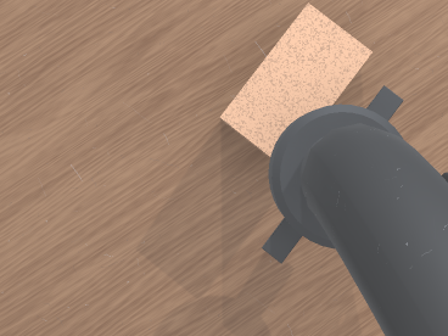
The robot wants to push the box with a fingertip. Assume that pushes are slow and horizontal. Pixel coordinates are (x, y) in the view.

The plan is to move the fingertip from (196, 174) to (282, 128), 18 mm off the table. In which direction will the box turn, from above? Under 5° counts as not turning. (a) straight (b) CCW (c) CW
b
